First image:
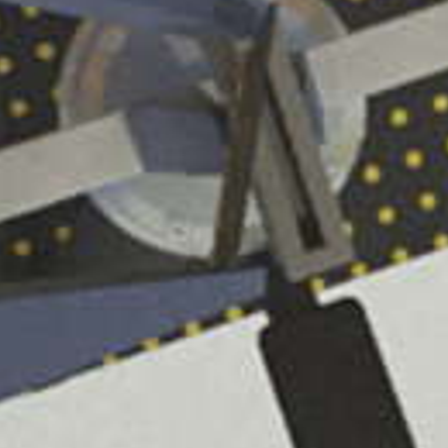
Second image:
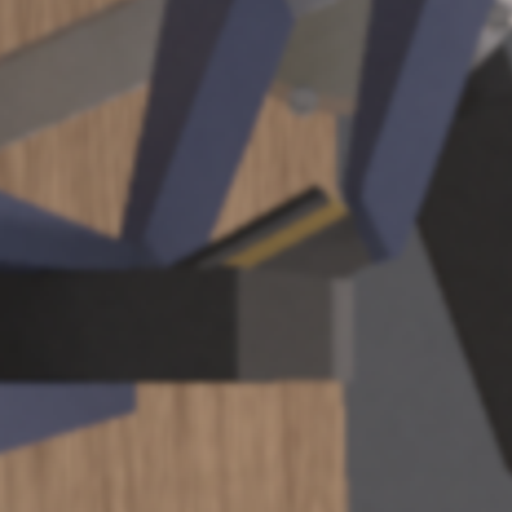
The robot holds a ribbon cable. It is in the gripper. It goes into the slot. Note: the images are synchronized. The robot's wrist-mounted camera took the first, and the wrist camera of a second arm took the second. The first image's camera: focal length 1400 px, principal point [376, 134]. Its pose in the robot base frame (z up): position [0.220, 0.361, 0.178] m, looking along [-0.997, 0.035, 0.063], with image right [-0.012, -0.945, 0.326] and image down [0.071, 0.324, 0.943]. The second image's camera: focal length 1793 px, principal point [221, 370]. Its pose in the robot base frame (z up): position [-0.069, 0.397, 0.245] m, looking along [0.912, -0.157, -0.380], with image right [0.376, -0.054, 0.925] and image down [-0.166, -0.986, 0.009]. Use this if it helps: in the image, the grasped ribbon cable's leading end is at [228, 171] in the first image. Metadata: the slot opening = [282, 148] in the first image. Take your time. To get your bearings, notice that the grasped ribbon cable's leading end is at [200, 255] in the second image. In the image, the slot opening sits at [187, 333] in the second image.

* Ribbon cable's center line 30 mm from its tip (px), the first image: [248, 141]
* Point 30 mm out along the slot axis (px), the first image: [310, 163]
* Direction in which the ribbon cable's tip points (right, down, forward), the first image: [-0.16, 0.12, 0.98]
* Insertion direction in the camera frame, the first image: [-0.15, -0.04, 0.99]
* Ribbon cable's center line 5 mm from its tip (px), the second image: [217, 262]
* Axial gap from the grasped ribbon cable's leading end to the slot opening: 2 mm
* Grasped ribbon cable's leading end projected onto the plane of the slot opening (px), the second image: [191, 253]
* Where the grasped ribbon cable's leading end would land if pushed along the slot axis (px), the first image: [227, 170]
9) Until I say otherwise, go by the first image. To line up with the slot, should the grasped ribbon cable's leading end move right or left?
Right
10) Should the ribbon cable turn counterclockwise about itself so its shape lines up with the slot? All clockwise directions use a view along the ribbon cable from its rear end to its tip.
Yes
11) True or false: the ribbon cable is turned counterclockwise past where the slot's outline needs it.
False
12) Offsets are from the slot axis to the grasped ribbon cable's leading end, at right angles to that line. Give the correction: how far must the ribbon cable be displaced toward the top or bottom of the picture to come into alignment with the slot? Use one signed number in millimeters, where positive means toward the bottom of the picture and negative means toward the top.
-2 mm
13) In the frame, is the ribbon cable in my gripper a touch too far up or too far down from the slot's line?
down
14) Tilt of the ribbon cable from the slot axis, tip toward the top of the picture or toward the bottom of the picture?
Down
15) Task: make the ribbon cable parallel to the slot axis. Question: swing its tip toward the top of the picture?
Yes
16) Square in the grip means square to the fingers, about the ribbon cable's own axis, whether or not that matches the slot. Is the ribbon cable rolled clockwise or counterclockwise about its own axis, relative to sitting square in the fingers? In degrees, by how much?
Clockwise, 8°
